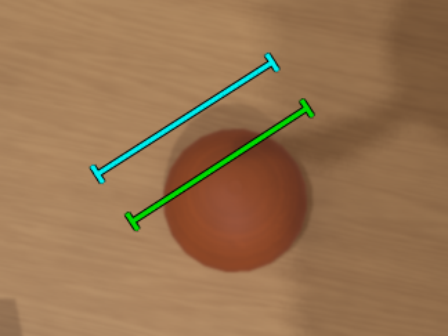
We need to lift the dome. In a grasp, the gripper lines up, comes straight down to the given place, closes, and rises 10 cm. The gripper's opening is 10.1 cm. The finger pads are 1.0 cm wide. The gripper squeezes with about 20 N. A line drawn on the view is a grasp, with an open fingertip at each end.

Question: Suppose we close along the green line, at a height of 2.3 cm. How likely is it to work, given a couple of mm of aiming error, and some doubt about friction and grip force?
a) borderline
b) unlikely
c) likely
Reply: b
